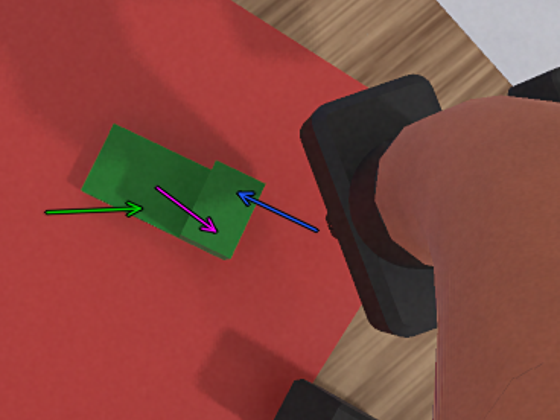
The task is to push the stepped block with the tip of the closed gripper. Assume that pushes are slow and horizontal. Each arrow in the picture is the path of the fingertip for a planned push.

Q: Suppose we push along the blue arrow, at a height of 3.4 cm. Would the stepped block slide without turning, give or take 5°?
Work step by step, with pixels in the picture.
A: The push goes from [316, 230] to [239, 193].
In the picture, it goes mostly left.
The center of mass is at [196, 202].
The push's line passes above the center of mass.
Pushing left, above the center of mass, turns it counterclockwise.
Answer: No
